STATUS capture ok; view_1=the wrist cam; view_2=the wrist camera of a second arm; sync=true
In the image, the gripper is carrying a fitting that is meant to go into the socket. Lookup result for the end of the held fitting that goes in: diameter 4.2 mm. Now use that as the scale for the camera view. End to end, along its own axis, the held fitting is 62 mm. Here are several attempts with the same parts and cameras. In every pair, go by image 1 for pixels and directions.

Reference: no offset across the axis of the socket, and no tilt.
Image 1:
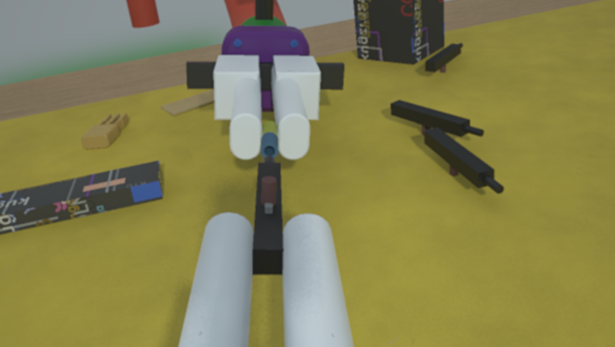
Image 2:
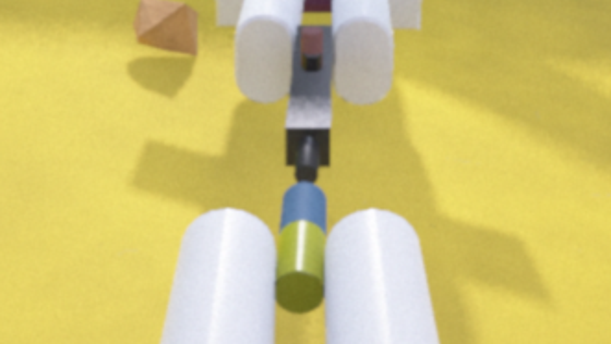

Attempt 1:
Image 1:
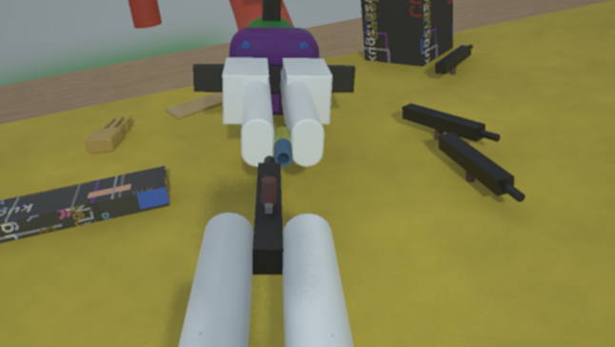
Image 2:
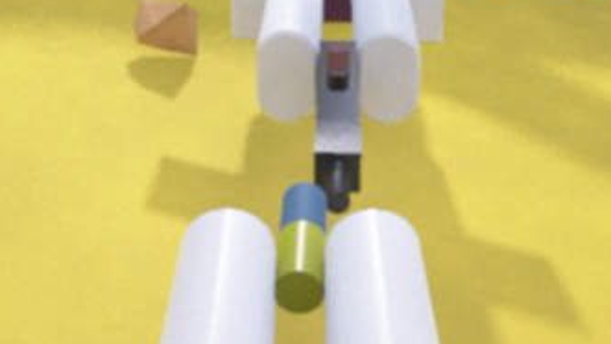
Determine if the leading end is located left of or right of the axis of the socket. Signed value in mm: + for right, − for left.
-5.3

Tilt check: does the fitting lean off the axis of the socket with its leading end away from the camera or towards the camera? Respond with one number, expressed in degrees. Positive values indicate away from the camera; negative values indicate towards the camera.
0

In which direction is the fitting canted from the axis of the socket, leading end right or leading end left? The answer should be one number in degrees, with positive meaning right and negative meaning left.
0

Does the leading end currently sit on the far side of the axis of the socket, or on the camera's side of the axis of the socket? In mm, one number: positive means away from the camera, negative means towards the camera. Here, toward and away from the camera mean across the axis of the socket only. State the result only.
0.4
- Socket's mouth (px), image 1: (283, 158)
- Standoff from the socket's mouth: 0.7 mm

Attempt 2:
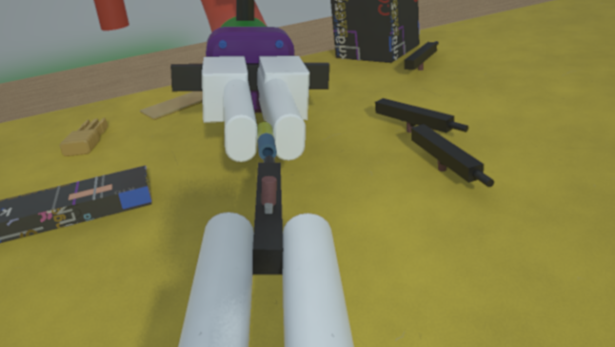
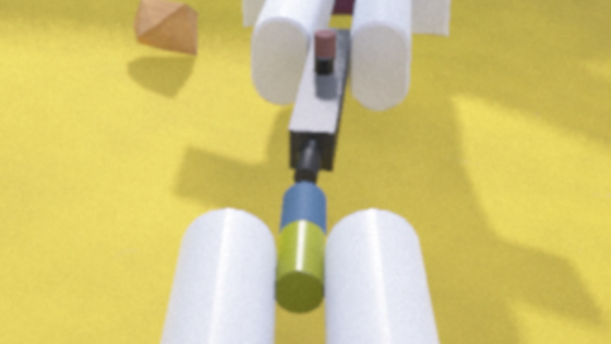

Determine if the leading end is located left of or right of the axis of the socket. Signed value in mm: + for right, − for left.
0.1

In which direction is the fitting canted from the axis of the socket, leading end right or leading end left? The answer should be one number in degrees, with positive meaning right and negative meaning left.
4
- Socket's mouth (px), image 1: (267, 152)
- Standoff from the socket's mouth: 7.3 mm

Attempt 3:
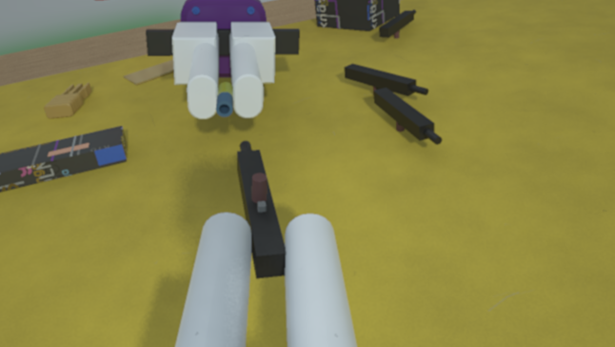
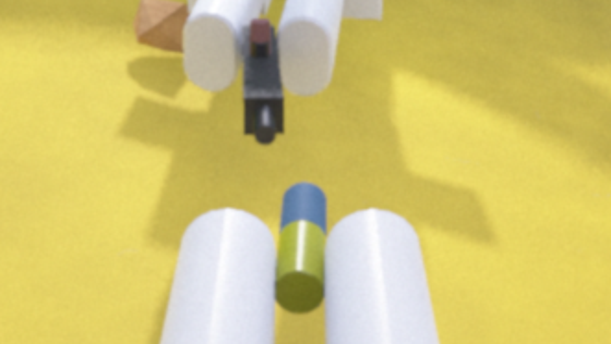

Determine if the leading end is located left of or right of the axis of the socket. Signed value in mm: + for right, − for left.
8.5

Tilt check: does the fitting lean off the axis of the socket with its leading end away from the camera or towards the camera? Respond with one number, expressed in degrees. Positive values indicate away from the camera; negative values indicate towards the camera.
-4

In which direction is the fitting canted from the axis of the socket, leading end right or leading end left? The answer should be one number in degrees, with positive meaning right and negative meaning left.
-6

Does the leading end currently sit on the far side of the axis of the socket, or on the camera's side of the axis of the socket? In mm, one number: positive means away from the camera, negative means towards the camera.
2.6
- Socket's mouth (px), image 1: (224, 109)
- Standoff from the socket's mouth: 28.4 mm

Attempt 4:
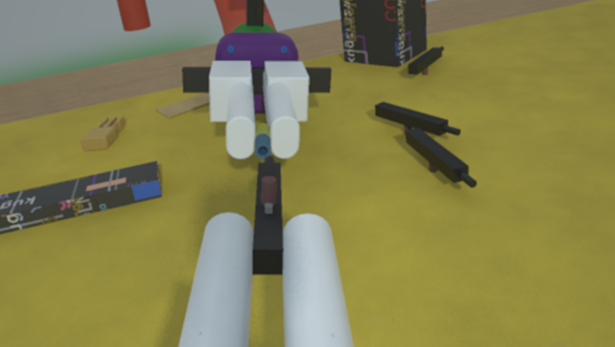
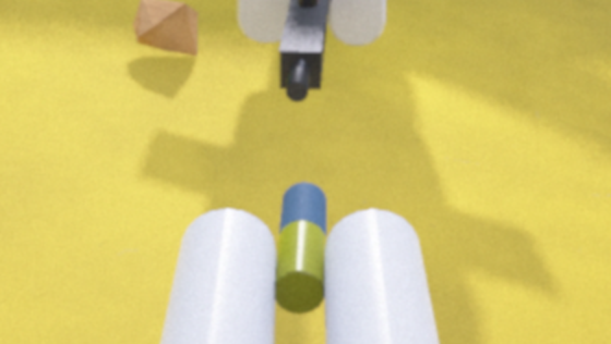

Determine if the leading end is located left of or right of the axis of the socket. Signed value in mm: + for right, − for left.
2.5

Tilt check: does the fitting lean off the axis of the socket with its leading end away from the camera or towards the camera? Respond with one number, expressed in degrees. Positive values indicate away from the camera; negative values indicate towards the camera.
0

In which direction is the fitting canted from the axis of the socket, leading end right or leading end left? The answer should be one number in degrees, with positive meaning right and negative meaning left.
1

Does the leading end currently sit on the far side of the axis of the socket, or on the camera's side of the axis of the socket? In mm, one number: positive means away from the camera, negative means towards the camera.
-7.6
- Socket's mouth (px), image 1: (262, 150)
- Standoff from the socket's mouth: 25.5 mm

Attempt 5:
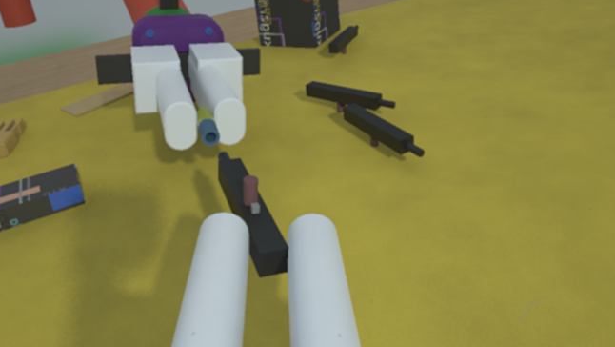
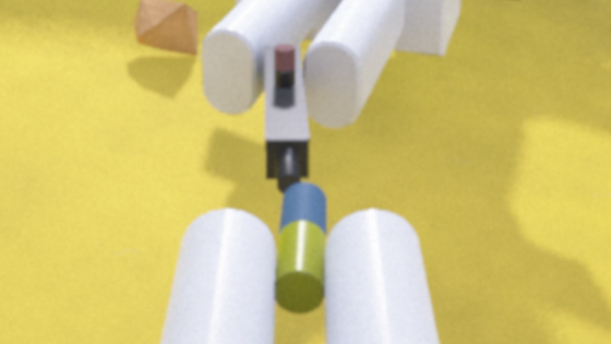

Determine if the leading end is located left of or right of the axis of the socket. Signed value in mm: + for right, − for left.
2.1

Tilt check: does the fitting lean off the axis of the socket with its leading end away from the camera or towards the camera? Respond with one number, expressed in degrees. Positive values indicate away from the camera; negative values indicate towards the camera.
-4

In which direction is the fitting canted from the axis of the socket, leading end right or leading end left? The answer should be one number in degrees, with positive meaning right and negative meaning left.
-3

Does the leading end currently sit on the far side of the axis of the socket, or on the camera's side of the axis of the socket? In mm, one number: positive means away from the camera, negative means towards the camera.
4.0
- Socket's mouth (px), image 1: (210, 137)
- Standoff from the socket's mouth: 10.8 mm
